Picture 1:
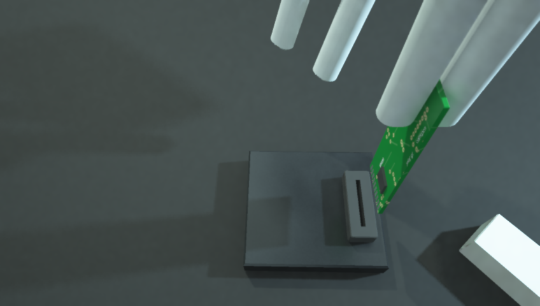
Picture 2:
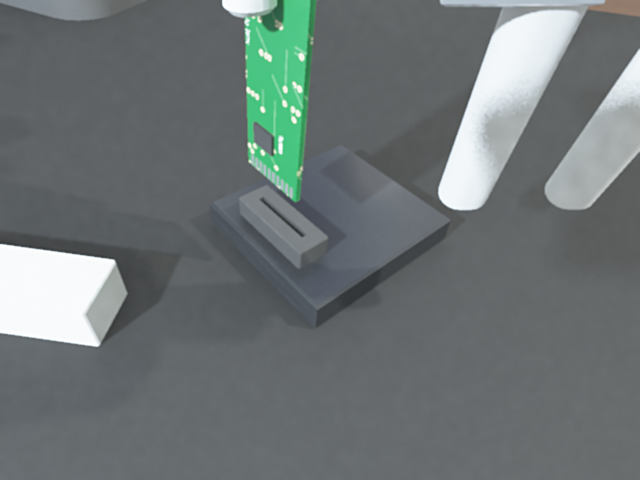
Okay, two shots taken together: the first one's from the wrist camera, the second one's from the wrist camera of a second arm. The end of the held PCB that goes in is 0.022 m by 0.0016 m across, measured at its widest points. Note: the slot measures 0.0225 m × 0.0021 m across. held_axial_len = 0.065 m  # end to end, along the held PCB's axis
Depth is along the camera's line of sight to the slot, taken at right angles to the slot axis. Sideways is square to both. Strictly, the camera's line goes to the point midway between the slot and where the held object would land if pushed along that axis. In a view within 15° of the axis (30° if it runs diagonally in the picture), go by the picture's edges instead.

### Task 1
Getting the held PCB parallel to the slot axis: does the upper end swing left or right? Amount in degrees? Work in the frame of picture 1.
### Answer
right, 1°
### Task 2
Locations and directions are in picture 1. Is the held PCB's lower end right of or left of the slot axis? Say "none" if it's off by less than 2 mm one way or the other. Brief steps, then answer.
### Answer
Tip at (375, 189), slot at (360, 202)
Gap along the axis ≈ 15.2 mm
Pushed straight in, it lands at (367, 203)
Its miss has a component of 6.3 px right
Scale that way ≈ 2.33 px/mm
Offset = 6.3 / 2.33 = 2.7 mm
Answer: right
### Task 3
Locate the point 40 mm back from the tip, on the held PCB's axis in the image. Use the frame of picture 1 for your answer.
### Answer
(406, 131)
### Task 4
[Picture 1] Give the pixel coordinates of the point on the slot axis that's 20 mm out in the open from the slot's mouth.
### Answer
(371, 182)
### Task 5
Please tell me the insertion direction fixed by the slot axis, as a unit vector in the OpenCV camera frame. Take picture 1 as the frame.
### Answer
[0.01, 0.50, 0.86]
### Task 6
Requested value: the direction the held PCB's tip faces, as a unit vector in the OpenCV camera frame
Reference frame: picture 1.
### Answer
[0.00, 0.54, 0.84]
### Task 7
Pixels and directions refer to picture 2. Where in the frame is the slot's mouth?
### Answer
(282, 216)
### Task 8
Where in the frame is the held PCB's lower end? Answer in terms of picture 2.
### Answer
(273, 180)
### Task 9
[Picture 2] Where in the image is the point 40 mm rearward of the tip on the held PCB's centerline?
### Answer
(276, 44)
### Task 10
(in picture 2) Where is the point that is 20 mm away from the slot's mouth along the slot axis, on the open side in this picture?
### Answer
(282, 164)
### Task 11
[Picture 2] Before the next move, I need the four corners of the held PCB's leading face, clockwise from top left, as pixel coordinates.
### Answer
(248, 162), (253, 160), (299, 200), (295, 202)
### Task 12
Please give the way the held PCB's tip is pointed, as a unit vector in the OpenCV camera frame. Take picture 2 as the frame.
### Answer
[-0.11, 0.67, 0.73]
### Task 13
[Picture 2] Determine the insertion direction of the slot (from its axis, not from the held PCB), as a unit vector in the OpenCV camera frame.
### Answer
[-0.08, 0.70, 0.71]
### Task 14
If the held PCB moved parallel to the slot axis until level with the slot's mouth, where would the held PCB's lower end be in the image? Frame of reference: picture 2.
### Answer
(273, 218)
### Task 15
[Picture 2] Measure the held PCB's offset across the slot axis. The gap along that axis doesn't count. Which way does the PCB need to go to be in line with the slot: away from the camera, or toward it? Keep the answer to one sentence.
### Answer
It needs to go away from the camera.
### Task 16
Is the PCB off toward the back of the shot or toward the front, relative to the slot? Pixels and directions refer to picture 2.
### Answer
Toward the front
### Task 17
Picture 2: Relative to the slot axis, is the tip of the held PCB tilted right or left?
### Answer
left
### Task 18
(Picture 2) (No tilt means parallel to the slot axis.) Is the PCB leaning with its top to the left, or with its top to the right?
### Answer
Top to the right
